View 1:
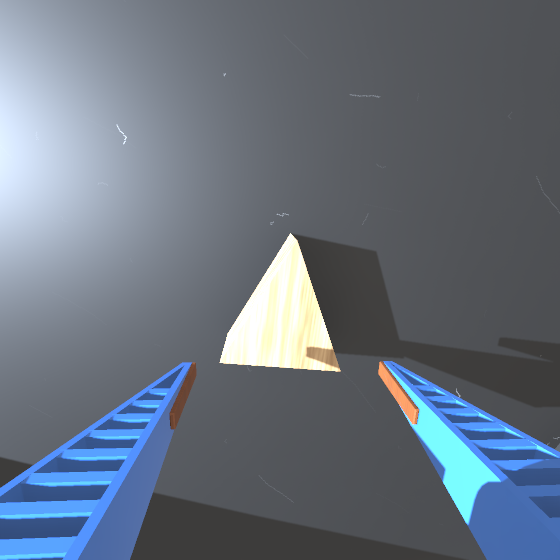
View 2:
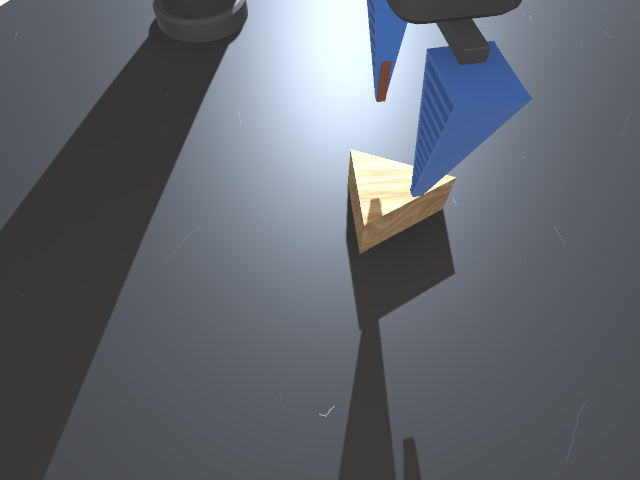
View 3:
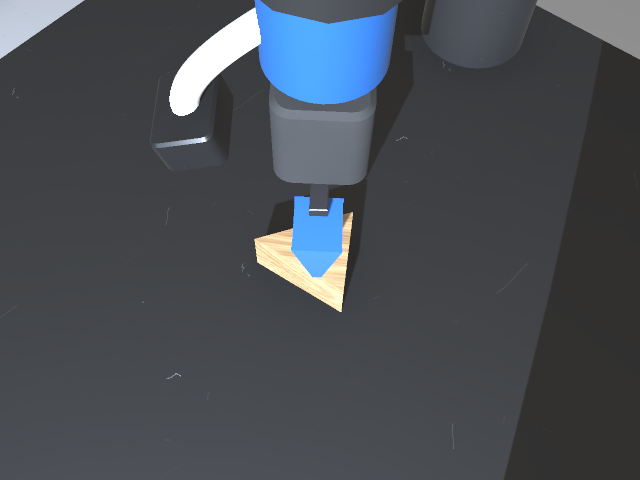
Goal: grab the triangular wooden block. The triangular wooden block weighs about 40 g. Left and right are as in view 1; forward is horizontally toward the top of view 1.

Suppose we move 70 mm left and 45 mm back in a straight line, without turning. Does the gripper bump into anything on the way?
No
